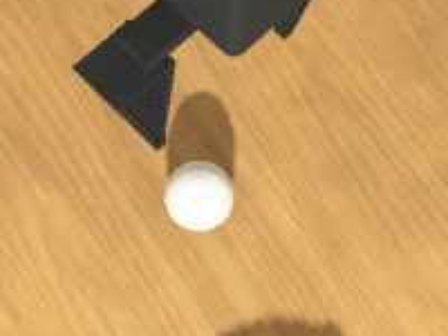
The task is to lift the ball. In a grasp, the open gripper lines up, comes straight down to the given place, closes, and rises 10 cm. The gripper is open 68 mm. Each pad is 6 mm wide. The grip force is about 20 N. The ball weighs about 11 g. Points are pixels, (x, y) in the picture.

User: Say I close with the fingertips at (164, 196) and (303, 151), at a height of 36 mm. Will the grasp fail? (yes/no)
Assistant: yes
